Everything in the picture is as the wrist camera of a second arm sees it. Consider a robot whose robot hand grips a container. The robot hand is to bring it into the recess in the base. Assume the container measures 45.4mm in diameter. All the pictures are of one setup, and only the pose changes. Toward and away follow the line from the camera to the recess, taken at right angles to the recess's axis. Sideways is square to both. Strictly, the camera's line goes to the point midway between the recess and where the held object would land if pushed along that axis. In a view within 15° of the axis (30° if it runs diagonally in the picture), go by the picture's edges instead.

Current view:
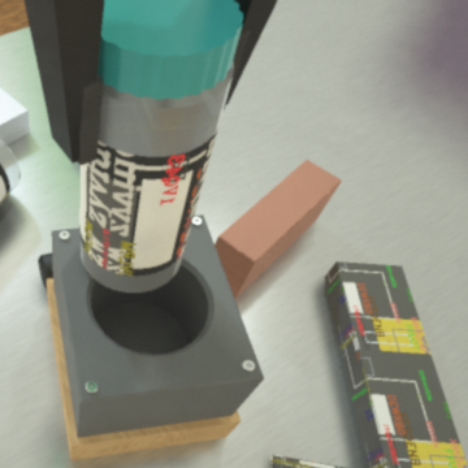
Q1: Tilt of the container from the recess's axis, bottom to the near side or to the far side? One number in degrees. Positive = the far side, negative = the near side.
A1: -1
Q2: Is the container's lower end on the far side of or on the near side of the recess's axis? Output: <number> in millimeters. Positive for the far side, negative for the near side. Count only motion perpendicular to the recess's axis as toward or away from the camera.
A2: 20.4
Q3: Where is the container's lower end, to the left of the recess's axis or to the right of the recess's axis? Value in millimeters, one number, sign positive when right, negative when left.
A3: -12.8
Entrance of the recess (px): (150, 299)
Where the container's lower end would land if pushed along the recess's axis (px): (129, 256)

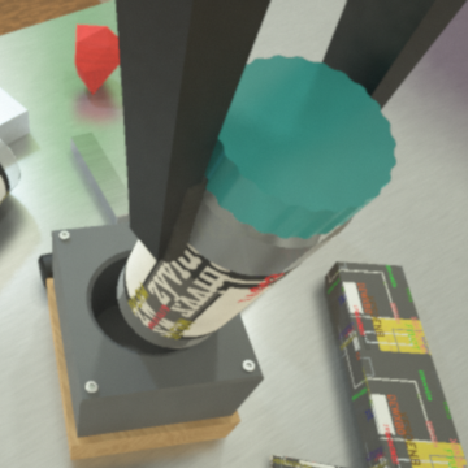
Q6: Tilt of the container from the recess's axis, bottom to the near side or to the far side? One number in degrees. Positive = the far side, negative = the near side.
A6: 9
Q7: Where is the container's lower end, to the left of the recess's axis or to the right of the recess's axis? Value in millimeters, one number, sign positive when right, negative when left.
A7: 7.6
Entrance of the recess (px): (150, 299)
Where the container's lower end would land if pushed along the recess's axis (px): (167, 303)

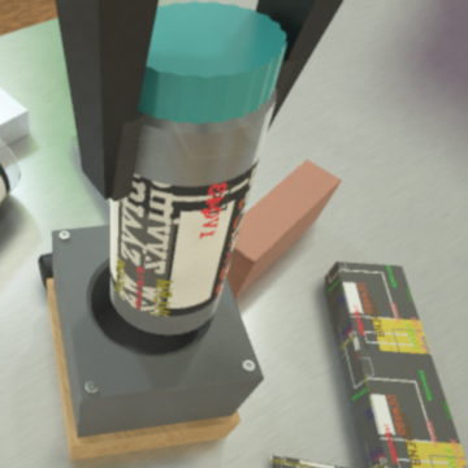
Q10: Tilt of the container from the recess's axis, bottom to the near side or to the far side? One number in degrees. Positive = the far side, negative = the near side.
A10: -5
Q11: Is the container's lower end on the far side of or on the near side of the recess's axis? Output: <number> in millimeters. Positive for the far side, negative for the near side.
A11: 1.9
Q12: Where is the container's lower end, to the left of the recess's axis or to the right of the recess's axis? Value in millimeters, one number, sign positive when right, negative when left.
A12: 4.9
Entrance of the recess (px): (150, 299)
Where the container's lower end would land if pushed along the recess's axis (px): (162, 298)

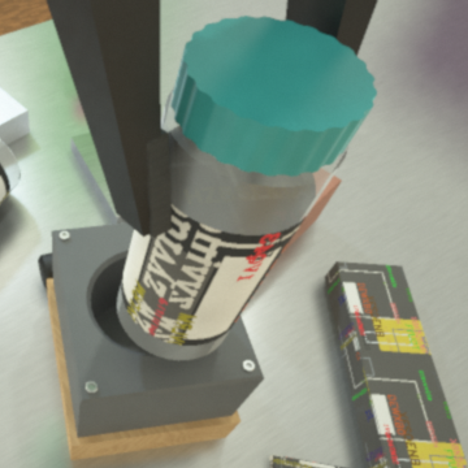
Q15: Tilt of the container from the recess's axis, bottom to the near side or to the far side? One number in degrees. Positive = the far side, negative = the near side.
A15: -2
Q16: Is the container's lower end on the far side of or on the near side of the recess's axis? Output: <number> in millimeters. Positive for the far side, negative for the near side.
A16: -9.1
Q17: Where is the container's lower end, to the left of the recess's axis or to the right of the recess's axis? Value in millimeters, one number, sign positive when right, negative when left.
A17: 10.3
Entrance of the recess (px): (150, 299)
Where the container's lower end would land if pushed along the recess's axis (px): (168, 323)

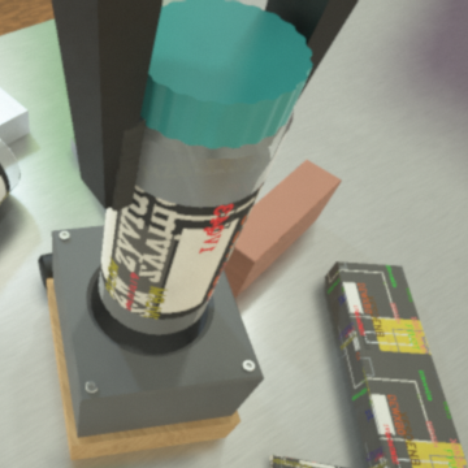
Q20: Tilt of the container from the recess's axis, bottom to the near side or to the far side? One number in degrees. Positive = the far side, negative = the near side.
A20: 0
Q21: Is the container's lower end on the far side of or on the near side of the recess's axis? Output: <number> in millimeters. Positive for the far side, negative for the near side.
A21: 0.0
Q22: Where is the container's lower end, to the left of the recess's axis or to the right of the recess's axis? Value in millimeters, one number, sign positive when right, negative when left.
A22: 0.0
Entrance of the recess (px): (150, 299)
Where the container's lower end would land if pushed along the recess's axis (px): (150, 299)

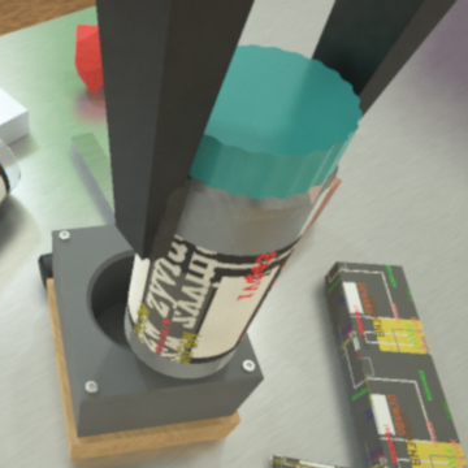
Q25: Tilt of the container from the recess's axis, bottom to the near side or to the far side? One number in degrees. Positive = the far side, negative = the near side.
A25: -2
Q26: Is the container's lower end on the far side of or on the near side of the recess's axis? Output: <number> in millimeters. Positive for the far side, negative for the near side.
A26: -12.7
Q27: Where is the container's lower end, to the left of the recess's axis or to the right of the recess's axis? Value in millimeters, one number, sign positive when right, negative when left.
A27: 15.8
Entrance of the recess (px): (150, 299)
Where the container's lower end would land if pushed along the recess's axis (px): (177, 334)

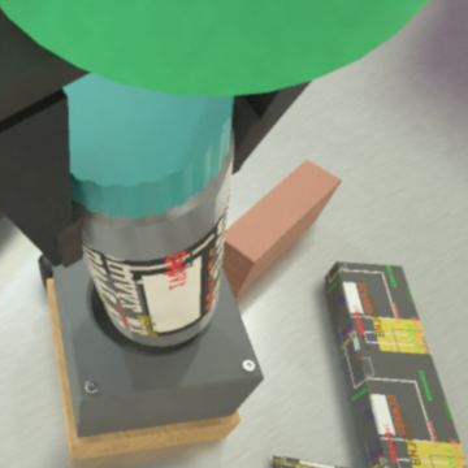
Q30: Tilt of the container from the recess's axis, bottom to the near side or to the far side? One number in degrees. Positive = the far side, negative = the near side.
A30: 12
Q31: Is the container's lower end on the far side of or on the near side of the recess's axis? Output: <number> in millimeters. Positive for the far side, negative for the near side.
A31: -3.2
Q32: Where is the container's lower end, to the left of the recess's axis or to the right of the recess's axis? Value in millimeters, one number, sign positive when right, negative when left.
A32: 3.7
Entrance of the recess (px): (150, 299)
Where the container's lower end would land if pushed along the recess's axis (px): (156, 307)

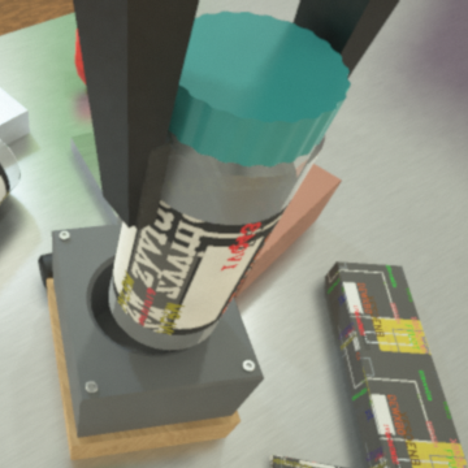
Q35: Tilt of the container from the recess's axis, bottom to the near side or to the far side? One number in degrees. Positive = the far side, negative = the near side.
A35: -1
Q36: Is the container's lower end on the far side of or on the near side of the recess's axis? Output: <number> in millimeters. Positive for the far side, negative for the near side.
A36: -5.4
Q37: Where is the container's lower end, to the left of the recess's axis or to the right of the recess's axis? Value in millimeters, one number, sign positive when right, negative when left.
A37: 5.8
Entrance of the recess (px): (150, 299)
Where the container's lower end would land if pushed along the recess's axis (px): (160, 312)
